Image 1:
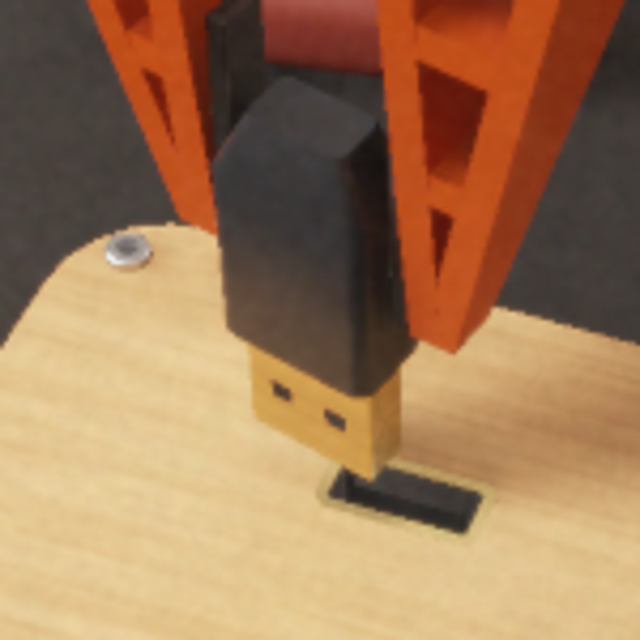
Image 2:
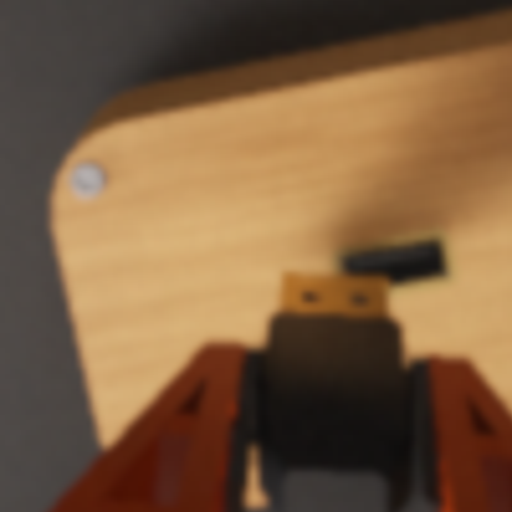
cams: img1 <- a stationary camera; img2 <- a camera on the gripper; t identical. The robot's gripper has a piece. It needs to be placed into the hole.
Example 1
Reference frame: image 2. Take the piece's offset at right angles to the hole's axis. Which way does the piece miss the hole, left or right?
left

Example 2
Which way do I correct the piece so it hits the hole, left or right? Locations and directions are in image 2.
right

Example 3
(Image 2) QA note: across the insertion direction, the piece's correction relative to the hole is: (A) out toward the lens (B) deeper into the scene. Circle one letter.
A

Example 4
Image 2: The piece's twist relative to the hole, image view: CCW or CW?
CW
